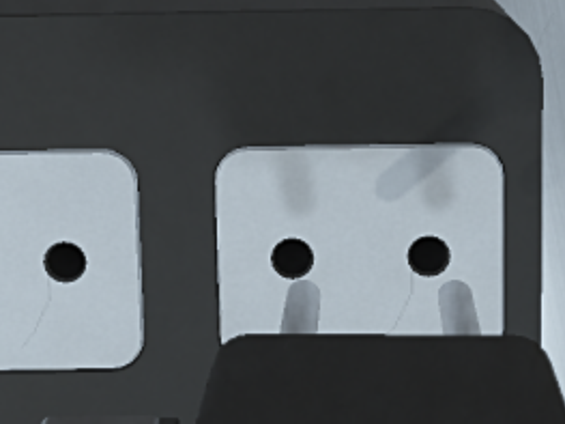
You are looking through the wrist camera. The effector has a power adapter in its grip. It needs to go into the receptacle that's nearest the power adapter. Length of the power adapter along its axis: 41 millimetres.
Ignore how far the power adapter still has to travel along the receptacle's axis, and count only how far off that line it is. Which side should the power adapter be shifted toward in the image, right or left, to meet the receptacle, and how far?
Left, 2.1 mm
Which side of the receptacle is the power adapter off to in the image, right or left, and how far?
Right, 2.1 mm
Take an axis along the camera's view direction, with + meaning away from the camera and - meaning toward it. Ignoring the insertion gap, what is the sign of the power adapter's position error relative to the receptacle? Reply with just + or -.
-
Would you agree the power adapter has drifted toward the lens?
Yes
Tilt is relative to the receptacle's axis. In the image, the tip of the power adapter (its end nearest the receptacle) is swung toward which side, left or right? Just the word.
right
